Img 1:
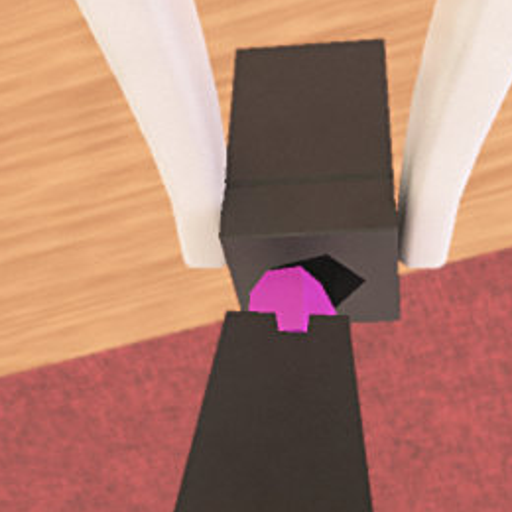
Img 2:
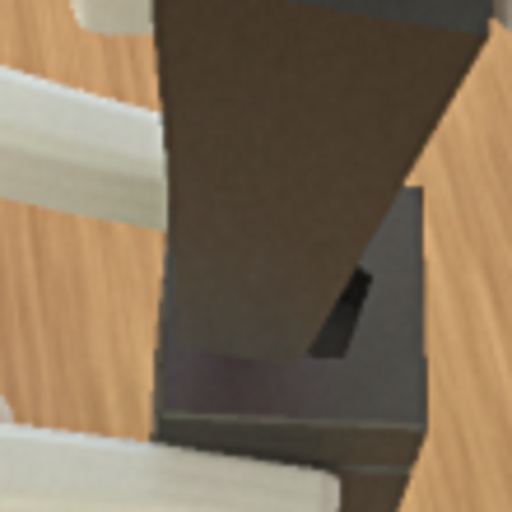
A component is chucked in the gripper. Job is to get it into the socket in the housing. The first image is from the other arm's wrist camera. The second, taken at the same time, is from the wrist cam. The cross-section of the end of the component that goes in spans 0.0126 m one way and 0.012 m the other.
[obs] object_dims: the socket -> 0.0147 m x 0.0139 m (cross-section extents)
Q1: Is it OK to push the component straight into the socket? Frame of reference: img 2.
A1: No. Turn the component 7° anticlockwise, as seen from its rear end. Shift the component 4 mm to the right and 4 mm further from the camera. Then guide it straight in.
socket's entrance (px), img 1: (315, 283)
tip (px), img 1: (290, 282)
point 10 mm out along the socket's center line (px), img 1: (315, 340)
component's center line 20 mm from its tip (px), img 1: (282, 408)
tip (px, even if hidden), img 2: (246, 309)
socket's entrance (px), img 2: (296, 295)
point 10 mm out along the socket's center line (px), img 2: (307, 245)
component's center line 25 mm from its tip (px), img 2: (271, 184)
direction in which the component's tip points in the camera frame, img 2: [-0.12, 0.55, 0.83]
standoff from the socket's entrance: 3 mm
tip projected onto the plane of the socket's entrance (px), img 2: (243, 323)
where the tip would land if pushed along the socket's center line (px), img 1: (291, 265)
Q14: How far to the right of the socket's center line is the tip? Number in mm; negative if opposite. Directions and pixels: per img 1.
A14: -4
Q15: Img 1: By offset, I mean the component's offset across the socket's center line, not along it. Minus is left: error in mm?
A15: -4 mm
